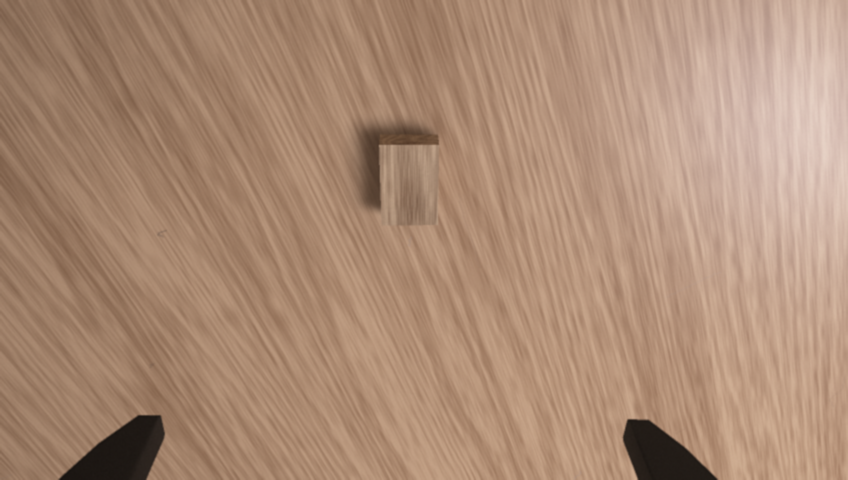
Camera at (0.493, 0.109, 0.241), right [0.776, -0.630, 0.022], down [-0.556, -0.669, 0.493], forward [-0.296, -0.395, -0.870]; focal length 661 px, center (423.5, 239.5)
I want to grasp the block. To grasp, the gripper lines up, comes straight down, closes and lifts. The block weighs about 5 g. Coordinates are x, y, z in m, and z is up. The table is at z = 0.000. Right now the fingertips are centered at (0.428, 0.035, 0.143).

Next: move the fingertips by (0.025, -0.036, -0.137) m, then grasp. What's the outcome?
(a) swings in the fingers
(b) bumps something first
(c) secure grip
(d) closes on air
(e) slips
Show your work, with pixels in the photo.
Open fingertips: (391, 185) and (627, 190)
Their height above the table: 0.006 m
Way in: a finger hits the block at (385, 197).
Answer: b
